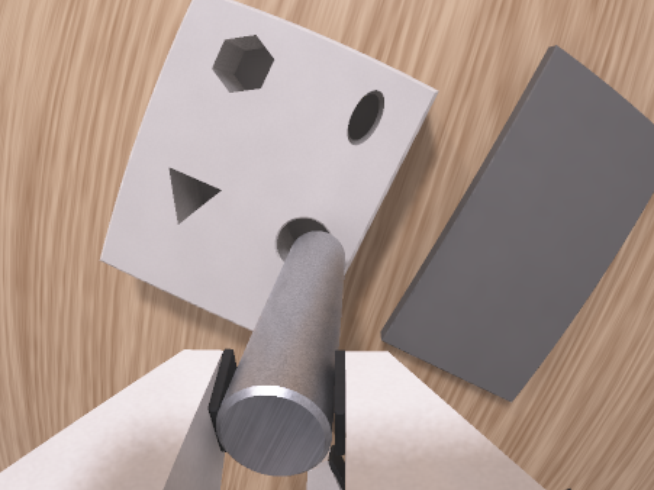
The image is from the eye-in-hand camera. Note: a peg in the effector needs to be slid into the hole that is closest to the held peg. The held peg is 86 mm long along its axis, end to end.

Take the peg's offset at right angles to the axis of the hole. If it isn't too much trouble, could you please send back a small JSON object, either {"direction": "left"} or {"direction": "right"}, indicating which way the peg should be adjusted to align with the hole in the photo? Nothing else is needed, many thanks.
{"direction": "left"}

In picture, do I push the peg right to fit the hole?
No

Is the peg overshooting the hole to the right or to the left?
right
